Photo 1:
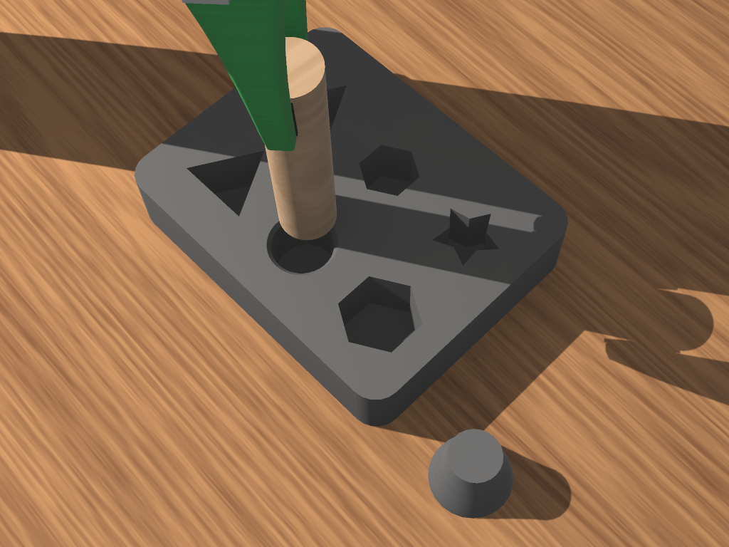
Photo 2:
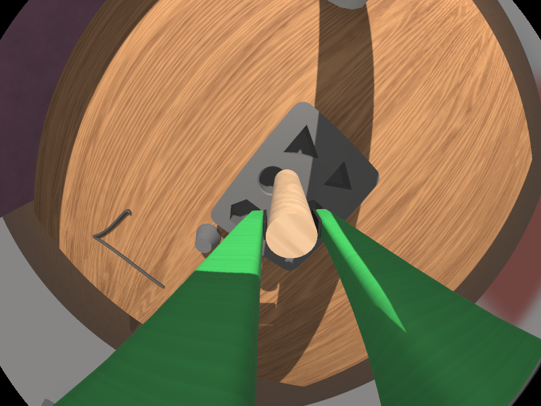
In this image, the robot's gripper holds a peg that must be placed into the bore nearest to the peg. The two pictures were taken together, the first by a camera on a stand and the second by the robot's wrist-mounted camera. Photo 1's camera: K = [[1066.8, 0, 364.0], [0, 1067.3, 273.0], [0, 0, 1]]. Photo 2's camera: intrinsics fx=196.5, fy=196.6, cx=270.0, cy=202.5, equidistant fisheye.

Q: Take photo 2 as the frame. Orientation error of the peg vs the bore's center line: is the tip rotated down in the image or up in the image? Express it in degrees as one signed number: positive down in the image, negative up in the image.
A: -1
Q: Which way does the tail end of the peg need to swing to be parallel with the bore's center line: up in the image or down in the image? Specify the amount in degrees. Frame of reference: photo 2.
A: 1 deg up
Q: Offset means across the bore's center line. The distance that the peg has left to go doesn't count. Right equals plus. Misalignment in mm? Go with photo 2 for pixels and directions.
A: 15.0 mm
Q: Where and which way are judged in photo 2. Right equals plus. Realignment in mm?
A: -15.0 mm
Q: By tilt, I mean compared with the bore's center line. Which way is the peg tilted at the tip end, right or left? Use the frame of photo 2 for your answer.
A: Right
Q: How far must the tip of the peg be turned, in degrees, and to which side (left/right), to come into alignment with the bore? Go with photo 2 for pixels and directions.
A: 4 degrees, left
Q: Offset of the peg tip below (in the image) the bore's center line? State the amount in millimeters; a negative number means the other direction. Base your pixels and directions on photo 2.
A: 0.4
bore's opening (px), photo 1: (302, 243)
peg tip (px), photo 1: (307, 213)
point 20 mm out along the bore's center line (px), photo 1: (298, 220)
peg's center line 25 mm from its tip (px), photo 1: (304, 187)
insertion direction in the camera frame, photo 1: [0.02, 0.47, 0.88]
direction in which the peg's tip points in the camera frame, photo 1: [0.01, 0.41, 0.91]
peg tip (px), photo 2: (286, 181)
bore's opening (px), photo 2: (272, 181)
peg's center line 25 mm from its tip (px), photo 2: (287, 188)
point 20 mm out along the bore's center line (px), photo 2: (272, 186)
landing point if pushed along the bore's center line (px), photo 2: (286, 181)
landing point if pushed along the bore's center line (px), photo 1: (307, 215)
